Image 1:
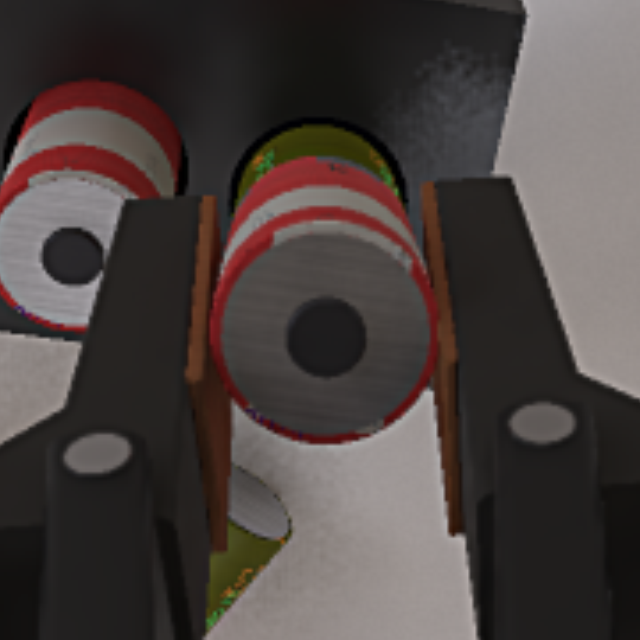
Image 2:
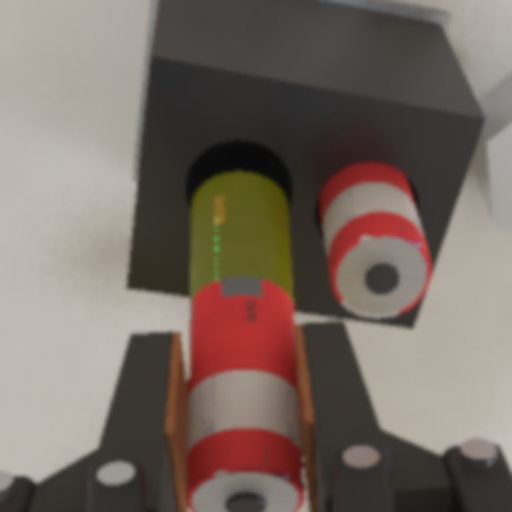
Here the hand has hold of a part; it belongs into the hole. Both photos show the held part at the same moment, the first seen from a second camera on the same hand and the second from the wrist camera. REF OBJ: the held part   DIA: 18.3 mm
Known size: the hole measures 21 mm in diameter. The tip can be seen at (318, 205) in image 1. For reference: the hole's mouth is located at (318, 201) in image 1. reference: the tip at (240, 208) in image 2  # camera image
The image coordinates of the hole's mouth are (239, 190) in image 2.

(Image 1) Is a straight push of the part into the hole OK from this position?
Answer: Not yet. Tilt the part's rear end 14° farther from the camera, pivoting on its tip. Move the part 1 mm farther from the camera. Then slide it straight in.

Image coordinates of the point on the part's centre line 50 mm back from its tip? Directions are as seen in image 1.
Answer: (323, 296)

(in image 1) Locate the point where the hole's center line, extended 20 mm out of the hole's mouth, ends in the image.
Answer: (320, 274)

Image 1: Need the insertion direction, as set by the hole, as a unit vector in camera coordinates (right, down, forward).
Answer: [-0.08, -0.48, 0.87]

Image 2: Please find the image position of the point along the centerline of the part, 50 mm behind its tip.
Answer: (244, 421)

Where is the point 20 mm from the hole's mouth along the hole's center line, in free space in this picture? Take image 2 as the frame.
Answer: (240, 244)

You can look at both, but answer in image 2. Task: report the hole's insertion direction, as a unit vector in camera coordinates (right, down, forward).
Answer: [-0.07, -0.67, 0.74]

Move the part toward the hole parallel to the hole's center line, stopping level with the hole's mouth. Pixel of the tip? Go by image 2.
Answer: (239, 197)

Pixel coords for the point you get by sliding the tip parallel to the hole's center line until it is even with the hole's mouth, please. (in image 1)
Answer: (317, 190)

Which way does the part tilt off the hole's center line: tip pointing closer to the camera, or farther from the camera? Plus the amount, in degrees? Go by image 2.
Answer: Closer, 14°
